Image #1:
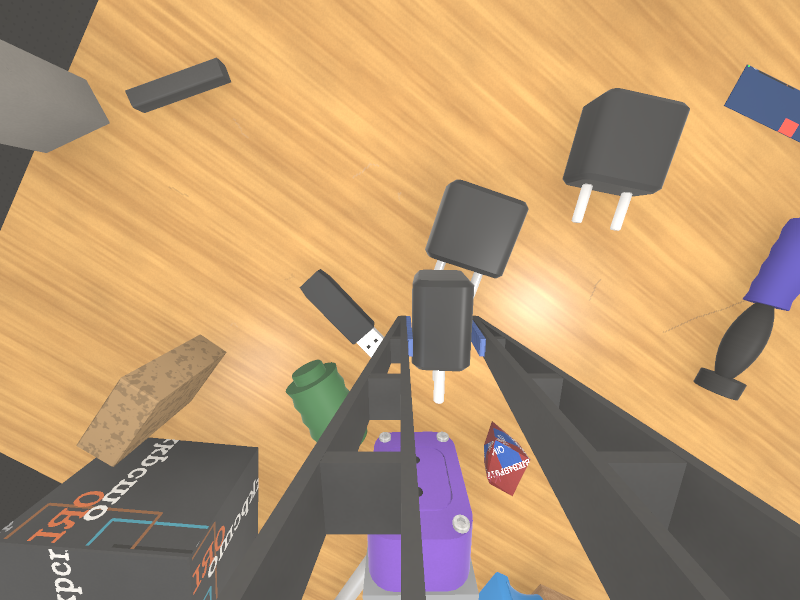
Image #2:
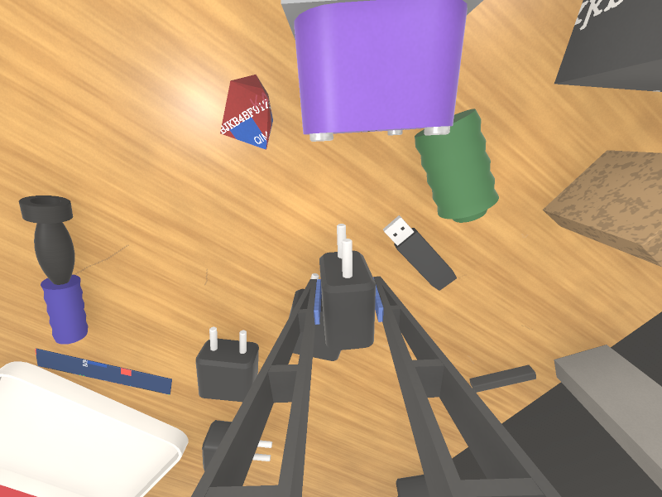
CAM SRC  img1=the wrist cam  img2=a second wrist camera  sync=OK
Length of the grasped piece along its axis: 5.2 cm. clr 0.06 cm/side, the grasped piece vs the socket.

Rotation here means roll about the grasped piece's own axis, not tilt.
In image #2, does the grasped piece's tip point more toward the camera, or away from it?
toward
